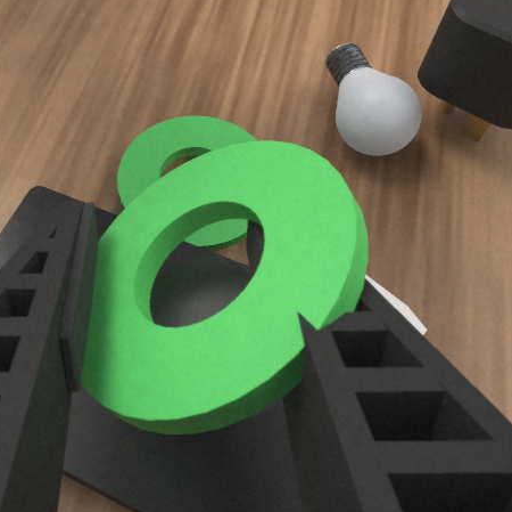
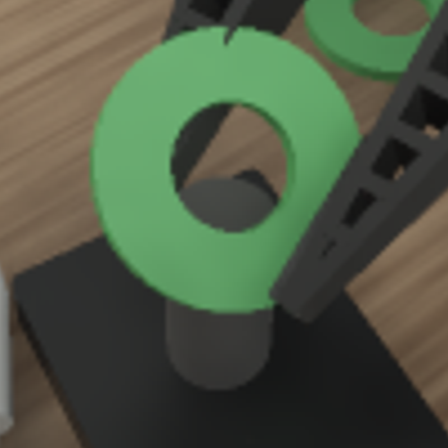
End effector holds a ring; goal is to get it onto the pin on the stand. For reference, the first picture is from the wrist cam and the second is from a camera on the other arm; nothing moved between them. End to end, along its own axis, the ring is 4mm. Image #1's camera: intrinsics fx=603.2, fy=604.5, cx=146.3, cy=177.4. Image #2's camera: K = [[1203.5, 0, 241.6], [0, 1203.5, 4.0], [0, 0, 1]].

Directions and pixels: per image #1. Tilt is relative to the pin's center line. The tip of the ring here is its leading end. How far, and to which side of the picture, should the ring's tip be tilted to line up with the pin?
33° to the left
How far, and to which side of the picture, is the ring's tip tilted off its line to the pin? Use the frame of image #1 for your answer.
33° to the right
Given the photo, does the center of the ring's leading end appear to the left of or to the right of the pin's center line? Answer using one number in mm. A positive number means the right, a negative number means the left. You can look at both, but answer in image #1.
+0.2
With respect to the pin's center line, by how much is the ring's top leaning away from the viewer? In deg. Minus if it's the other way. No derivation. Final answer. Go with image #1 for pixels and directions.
+11
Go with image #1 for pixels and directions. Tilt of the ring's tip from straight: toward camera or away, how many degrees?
Toward, 11°
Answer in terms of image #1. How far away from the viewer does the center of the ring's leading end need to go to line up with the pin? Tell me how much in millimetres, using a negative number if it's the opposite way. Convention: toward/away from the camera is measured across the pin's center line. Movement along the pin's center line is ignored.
+0.9
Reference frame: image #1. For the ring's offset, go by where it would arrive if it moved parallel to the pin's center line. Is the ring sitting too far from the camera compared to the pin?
No
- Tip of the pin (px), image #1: (206, 311)
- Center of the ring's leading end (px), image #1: (210, 277)
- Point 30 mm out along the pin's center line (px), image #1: (214, 226)
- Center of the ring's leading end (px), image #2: (226, 168)
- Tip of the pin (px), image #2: (221, 224)
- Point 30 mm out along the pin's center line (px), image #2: (225, 121)
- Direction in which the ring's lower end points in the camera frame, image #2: [-0.31, 0.21, 0.93]
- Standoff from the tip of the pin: 16.1 mm
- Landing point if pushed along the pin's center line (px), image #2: (224, 220)
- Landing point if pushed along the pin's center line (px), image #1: (207, 316)
